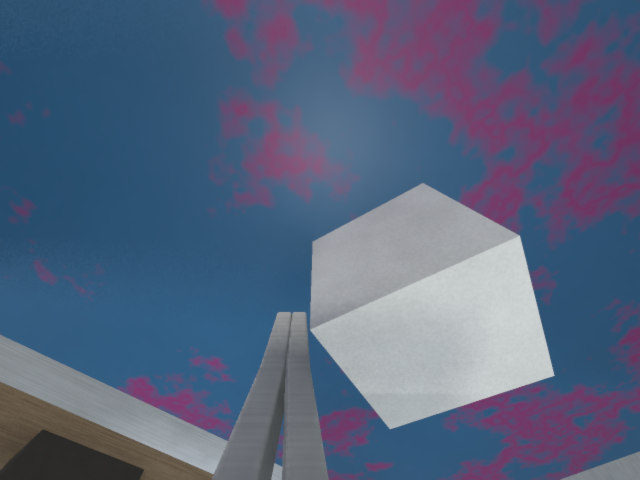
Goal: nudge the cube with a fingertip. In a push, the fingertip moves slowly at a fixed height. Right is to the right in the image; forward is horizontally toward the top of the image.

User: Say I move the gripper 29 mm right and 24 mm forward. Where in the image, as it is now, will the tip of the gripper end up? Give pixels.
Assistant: (364, 280)

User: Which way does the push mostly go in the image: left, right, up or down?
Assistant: right

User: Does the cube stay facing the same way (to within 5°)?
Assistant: No.
